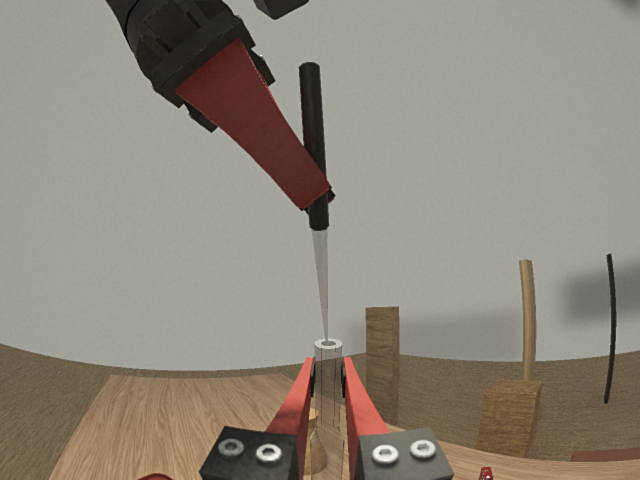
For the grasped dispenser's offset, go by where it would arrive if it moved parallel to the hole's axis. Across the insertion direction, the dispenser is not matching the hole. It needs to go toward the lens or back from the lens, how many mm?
Back from the lens, 6.3 mm.
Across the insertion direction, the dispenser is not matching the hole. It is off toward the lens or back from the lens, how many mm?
Toward the lens, 6.3 mm.
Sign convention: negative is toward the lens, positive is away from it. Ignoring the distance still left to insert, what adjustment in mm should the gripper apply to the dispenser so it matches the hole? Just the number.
6.3
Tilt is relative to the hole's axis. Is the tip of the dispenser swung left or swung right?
It's swung right.
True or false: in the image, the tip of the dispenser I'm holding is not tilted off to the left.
True
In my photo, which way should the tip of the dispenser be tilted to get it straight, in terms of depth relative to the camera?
Toward the camera
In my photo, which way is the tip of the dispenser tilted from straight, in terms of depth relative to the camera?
Away from the camera
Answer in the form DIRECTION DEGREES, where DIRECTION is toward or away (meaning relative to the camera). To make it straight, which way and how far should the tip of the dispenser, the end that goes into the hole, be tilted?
toward 20
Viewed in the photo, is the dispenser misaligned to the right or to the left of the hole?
Left
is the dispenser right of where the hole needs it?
no
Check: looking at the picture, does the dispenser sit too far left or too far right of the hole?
Too far left
